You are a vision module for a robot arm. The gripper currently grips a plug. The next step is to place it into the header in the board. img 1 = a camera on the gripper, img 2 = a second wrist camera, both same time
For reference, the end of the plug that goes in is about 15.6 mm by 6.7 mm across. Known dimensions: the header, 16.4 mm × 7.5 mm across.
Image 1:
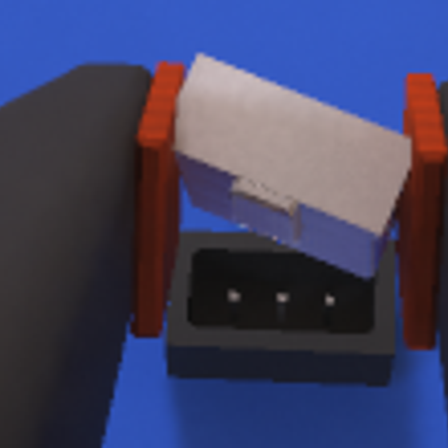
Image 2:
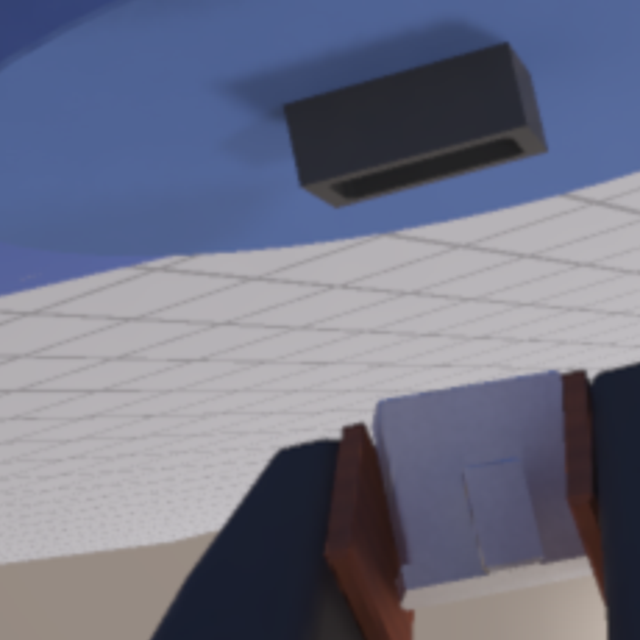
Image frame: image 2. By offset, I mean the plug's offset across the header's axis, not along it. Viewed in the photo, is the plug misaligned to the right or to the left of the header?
Left
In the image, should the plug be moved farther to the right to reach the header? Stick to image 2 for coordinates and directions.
Yes
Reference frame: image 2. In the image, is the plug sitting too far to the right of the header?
No
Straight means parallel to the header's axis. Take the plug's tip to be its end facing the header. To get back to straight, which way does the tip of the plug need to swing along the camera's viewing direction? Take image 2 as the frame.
Toward the camera
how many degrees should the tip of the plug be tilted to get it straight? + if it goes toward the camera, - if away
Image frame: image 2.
+11.9°
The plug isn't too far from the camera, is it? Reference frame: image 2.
No, it isn't.
